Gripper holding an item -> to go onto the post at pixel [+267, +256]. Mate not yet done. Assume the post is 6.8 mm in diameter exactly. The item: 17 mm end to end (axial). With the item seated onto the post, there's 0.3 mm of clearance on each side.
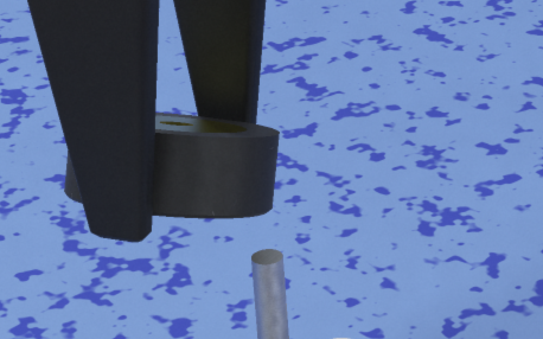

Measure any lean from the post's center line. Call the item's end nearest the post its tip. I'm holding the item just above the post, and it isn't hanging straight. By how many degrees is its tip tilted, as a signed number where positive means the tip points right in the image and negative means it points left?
-10°
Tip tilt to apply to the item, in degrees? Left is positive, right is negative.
-10°
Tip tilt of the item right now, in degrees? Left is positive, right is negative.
+10°
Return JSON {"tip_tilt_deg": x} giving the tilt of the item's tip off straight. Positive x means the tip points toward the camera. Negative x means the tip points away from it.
{"tip_tilt_deg": 20}
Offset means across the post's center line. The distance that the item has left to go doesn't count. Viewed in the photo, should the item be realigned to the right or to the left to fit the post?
Right
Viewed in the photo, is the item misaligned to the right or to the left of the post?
Left
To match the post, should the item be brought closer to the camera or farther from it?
Closer
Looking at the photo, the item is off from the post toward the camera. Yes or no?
No
